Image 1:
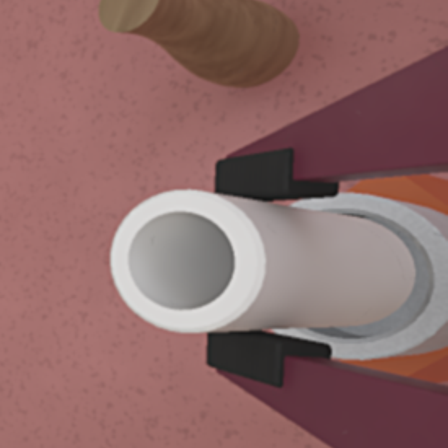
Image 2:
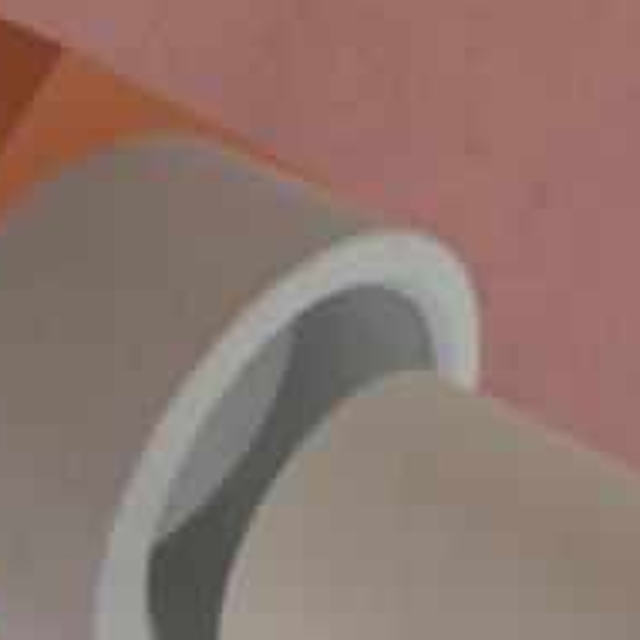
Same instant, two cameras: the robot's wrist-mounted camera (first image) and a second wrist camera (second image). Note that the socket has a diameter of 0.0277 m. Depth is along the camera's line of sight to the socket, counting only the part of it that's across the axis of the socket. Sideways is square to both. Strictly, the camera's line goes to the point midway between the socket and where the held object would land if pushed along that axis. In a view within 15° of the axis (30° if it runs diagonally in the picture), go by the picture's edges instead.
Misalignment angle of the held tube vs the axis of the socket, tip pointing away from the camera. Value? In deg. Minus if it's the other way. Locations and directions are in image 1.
+0.3
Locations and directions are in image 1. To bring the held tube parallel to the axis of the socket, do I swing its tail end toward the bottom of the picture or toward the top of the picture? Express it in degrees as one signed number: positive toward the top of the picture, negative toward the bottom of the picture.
0.0
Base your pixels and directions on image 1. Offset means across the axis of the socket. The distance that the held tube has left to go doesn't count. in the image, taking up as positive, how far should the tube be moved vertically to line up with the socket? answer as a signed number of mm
-1.0 mm
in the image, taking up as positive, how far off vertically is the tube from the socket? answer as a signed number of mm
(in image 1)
+1.0 mm
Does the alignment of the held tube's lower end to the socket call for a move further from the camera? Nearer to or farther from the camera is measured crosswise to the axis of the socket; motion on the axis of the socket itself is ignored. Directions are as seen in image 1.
Yes
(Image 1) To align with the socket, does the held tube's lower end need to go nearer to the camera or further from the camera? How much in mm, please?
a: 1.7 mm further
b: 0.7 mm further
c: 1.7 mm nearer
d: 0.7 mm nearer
a
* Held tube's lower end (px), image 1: [337, 270]
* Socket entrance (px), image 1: [337, 275]
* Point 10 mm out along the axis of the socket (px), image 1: [317, 274]
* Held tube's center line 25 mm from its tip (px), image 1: [282, 267]
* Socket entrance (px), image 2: [315, 476]
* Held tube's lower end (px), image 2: [353, 533]
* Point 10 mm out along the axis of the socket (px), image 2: [420, 533]
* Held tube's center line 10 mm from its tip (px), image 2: [462, 594]
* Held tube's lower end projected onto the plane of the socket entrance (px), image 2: [297, 503]
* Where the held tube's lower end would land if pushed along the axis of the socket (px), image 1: [347, 271]
